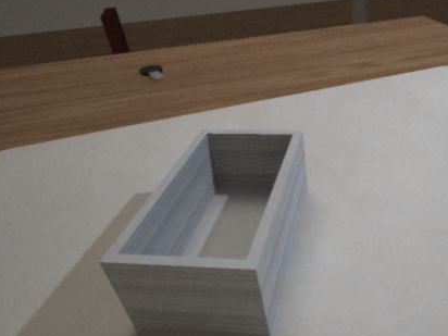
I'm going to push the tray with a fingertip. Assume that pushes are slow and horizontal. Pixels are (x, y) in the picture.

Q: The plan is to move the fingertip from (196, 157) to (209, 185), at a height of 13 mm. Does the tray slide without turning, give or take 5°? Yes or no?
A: No
